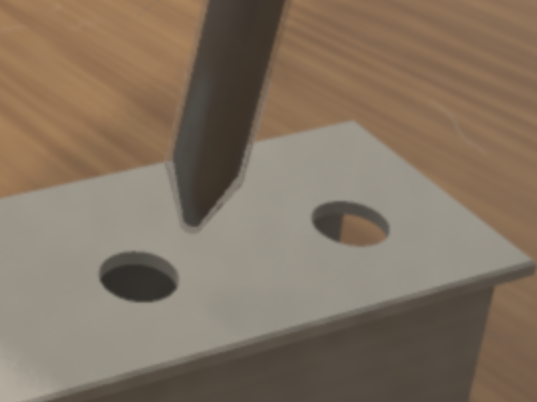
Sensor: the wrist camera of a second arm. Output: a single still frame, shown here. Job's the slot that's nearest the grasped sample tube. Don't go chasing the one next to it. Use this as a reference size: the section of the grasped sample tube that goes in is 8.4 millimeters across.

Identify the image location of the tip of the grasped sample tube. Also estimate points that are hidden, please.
[189, 228]
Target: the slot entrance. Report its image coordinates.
[138, 276]
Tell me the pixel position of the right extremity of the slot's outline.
[179, 280]
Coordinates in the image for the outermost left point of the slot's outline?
[98, 271]
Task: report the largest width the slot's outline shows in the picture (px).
81
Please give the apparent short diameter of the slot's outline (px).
51
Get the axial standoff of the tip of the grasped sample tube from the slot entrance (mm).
11
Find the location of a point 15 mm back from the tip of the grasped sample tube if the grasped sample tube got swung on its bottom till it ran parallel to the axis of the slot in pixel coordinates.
[199, 108]
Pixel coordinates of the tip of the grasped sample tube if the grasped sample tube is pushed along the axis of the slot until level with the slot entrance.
[183, 306]
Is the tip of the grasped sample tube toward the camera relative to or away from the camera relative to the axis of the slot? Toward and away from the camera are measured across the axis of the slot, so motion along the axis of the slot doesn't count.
toward
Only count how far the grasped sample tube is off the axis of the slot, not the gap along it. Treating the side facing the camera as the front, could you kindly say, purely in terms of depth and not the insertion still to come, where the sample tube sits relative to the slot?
In front of it
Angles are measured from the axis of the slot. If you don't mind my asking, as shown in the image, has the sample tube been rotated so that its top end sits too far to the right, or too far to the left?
Its top end sits 8° too far to the right.
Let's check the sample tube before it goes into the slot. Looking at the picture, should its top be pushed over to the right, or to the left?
Left
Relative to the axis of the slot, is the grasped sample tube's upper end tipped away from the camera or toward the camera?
away
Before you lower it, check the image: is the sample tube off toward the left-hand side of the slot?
No
